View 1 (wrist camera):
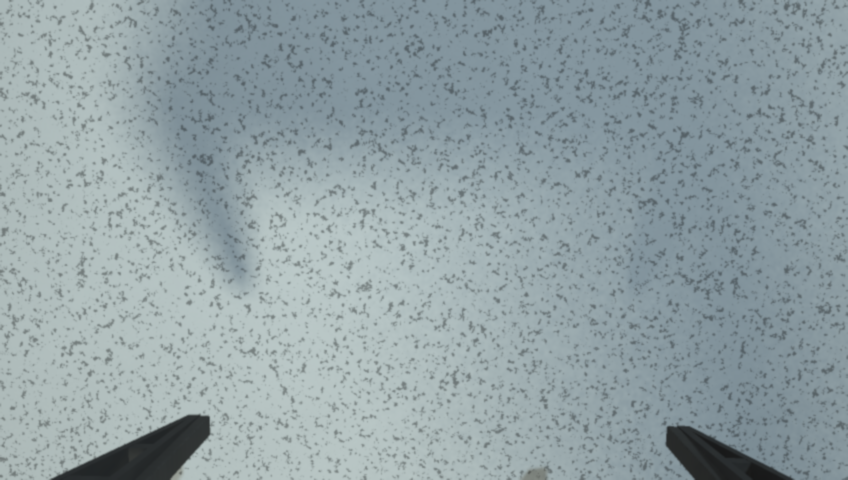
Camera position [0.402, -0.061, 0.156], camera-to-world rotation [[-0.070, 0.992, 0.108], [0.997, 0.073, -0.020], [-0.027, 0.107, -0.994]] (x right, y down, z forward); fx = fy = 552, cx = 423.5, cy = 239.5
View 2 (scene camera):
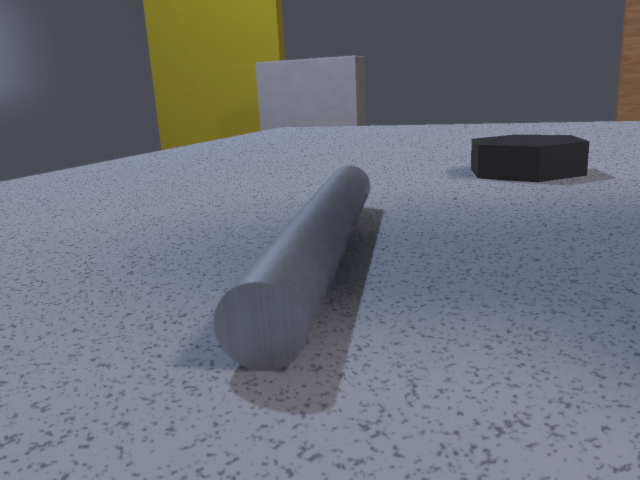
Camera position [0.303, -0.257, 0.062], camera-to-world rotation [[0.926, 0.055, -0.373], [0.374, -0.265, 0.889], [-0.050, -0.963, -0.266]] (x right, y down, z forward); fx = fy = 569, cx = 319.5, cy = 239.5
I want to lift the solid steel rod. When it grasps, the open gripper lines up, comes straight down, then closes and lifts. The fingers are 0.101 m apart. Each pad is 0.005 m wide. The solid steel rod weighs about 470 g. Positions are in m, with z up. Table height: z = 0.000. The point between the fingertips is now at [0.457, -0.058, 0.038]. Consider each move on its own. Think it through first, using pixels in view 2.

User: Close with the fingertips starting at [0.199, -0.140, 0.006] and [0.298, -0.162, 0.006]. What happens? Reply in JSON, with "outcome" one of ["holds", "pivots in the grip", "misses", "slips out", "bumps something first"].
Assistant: Open fingertips: [140, 301] and [506, 399]
Their height above the table: 0.006 m
Way in: clear.
The fingers overlap it by 0.015 m from their tips.
Width at the pads: 0.023 m
Once gripped, the pads press on it about 15° from head-on.
Weight: about 470 g
Center of mass: [322, 229], 0.079 m horizontally from the middle of where it's gripped
That's more twist than the pads can resist.
Answer: {"outcome": "pivots in the grip"}

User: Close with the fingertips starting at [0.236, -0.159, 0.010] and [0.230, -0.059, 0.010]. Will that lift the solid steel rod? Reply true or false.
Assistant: Open fingertips: [215, 332] and [343, 222]
Their height above the table: 0.010 m
Way in: a finger hits the solid steel rod at [338, 195].
Answer: false
